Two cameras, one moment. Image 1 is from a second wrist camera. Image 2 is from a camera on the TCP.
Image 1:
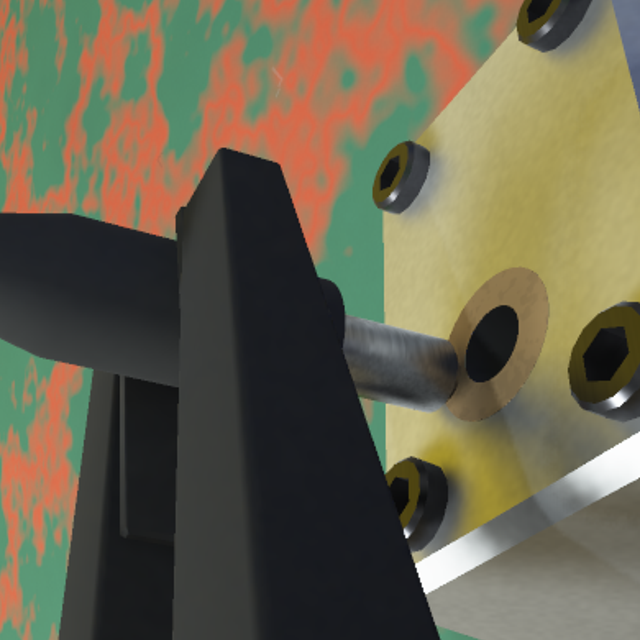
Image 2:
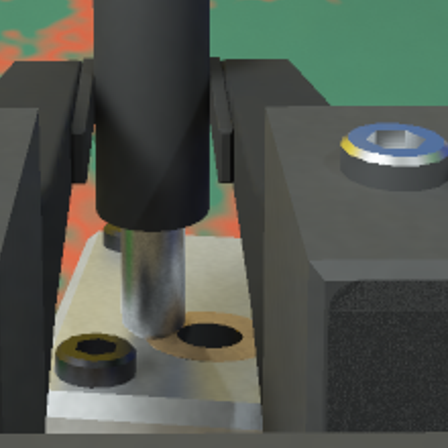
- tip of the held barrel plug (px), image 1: (443, 377)
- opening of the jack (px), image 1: (491, 343)
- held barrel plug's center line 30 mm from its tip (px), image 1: (49, 284)
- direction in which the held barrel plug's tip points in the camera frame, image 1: [0.94, 0.22, 0.26]
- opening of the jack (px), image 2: (209, 335)
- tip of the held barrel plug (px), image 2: (153, 328)
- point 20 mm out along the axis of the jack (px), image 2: (216, 105)
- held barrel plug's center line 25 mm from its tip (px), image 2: (151, 48)
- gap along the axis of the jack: 0.04 cm
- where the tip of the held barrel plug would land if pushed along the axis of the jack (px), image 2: (153, 333)
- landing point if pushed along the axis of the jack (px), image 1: (448, 379)

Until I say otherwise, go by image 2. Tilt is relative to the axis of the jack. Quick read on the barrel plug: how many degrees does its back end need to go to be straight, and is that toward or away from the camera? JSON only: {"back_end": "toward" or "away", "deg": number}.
{"back_end": "away", "deg": 8}

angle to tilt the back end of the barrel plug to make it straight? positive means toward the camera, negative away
-8°

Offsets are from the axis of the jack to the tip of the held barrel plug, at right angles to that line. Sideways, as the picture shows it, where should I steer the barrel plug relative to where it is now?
Further right

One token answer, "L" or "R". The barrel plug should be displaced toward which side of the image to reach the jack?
R

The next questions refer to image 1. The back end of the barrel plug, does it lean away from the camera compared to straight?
No

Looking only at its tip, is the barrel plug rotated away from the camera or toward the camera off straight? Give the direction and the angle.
Away from the camera, 4°

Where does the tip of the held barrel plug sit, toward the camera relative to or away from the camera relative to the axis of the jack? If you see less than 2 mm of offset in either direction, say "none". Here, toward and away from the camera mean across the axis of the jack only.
away

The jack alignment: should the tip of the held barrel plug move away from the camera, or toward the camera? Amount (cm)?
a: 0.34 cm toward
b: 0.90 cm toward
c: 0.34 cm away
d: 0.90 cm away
a
